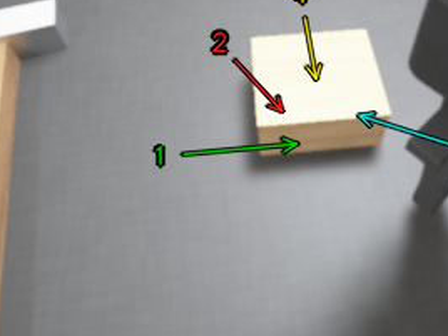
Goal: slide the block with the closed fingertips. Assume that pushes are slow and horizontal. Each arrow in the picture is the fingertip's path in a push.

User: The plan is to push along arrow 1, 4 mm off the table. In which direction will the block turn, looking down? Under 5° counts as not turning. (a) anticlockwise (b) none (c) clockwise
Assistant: a
